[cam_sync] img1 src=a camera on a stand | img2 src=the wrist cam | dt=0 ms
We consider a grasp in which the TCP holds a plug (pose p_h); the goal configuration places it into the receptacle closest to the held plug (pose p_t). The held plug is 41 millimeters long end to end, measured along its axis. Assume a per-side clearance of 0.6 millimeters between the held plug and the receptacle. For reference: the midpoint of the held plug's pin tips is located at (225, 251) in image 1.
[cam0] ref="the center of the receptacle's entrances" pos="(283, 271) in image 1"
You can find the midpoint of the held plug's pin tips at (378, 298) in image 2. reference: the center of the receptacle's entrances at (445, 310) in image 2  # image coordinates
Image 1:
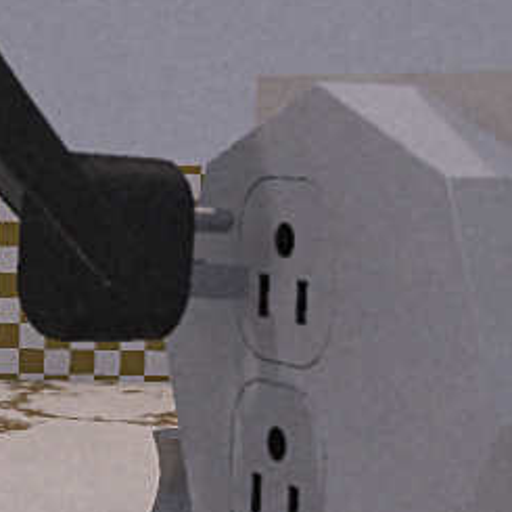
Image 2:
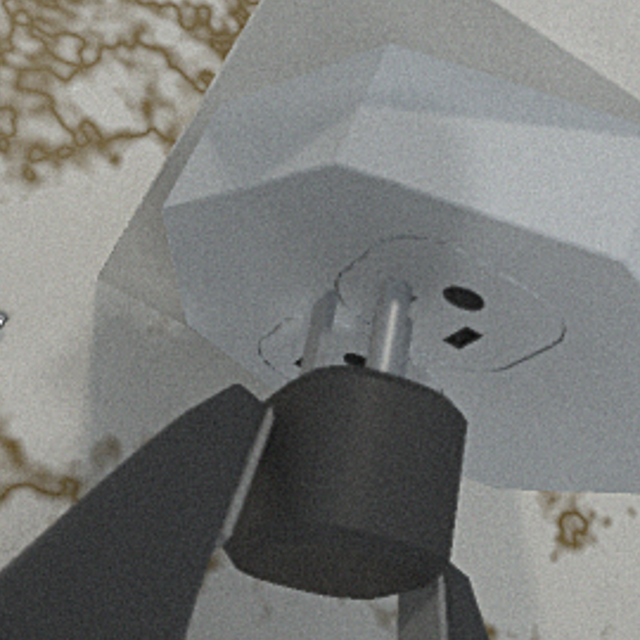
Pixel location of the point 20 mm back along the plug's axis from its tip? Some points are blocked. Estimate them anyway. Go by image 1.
(145, 249)

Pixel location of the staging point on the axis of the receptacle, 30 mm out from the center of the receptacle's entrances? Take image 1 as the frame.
(143, 275)

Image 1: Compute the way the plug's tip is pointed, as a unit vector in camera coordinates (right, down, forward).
[0.79, -0.02, 0.62]

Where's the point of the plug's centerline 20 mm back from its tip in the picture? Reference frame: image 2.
(356, 423)

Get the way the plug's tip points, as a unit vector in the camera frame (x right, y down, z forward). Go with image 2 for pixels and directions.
[0.15, -0.87, 0.47]

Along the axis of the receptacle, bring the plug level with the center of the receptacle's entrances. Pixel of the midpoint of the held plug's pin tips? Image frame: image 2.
(391, 268)

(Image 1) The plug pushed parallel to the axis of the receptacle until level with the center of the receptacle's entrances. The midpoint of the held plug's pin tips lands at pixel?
(250, 251)

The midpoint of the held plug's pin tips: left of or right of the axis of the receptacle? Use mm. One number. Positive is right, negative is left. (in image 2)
-10.1

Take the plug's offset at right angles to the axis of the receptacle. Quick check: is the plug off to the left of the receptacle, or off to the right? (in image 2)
It's off to the left.

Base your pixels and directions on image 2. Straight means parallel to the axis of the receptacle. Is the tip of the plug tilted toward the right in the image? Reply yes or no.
no

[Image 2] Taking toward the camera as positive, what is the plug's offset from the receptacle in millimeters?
6.4 mm

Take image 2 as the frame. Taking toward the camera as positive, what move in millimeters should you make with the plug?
-6.4 mm

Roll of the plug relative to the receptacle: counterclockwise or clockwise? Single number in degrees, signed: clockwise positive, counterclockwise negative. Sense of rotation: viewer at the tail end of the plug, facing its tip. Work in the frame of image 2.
0

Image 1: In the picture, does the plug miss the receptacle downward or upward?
It misses upward in the picture.
